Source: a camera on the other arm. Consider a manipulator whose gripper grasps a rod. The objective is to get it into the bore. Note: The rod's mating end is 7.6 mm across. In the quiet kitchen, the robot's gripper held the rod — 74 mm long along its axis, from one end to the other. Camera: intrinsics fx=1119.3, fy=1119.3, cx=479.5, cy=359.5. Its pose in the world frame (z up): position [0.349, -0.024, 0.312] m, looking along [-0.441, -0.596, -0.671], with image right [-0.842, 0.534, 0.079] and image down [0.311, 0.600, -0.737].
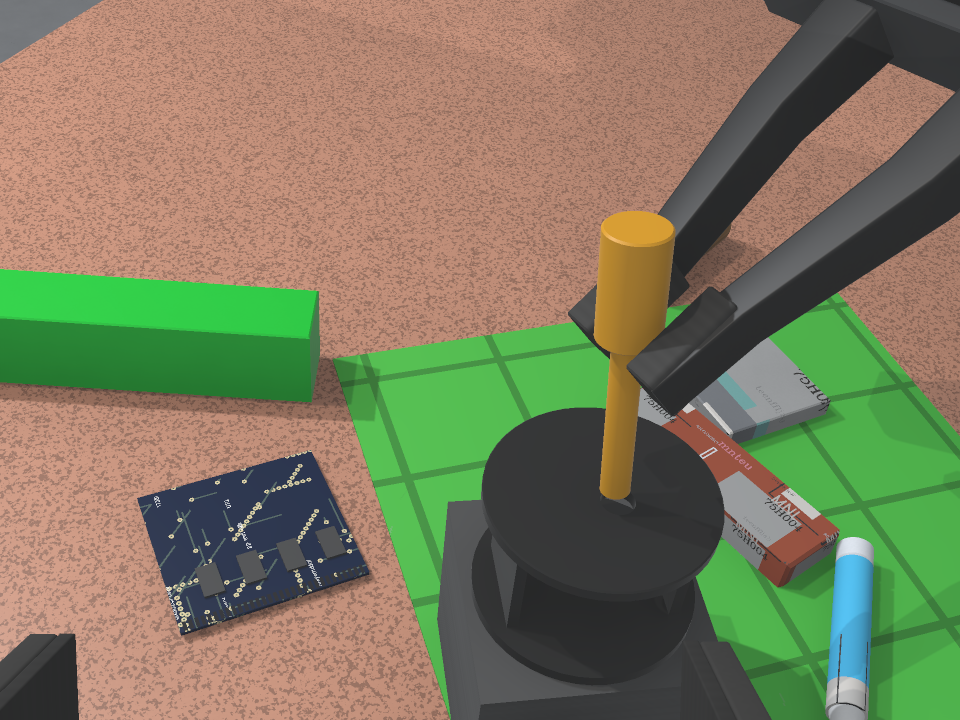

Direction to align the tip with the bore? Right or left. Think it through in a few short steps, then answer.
Tip at (614, 491), bore at (618, 501)
Gap along the axis ≈ 4.7 mm
Pushed straight in, it lands at (611, 503)
Its miss has a component of 5.6 px left
Scale that way ≈ 4.02 px/mm
Offset = 5.6 / 4.02 = 1.4 mm
Answer: right

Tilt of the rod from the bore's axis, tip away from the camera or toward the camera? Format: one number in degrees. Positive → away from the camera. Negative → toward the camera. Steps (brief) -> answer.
Tip at (614, 491)
50 mm back along its center line: (629, 322)
If it were straight, that would be at (651, 340)
The difference has a component of 14.8 px away from the camera
At about 2.88 px/mm, that's 14.8 / 2.88 = 5.1 mm
Its back end leans asin(5.1 / 50) = 6° that way, so its tip points toward the camera
Answer: -6

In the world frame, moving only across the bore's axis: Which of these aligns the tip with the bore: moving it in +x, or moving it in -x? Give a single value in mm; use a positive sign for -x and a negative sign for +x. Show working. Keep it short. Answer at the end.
Move right ≈ 1.4 mm, along [-0.67, 0.74, 0.00]
Move away from the camera ≈ 1.3 mm, along [-0.74, -0.67, 0.00]
x: 1.4 × -0.67 + 1.3 × -0.74 = -1.9 mm
Answer: 1.9

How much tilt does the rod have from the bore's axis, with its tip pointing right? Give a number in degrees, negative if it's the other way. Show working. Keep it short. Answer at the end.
Tip at (614, 491)
50 mm back along its center line: (629, 322)
If it were straight, that would be at (651, 340)
The difference has a component of 25.5 px left
At about 4.57 px/mm, that's 25.5 / 4.57 = 5.6 mm
Its back end leans asin(5.6 / 50) = 6° that way, so its tip points right
Answer: 6

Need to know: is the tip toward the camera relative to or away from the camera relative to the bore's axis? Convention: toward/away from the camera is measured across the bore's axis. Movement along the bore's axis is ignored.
toward

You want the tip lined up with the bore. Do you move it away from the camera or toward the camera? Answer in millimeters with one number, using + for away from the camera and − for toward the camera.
1.3

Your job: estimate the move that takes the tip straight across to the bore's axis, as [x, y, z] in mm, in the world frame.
[-1.9, 0.2, 0.0]

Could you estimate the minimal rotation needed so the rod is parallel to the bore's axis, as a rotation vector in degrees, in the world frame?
[-9, 0, 0]

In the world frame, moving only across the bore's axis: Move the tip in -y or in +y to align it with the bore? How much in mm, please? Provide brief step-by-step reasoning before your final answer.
Move right ≈ 1.4 mm, along [-0.67, 0.74, 0.00]
Move away from the camera ≈ 1.3 mm, along [-0.74, -0.67, 0.00]
y: 1.4 × 0.74 + 1.3 × -0.67 = 0.2 mm
Answer: 0.2 mm +y
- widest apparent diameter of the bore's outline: 36 px
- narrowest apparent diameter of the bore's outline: 27 px
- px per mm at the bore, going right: 4.0
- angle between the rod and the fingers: 55 deg
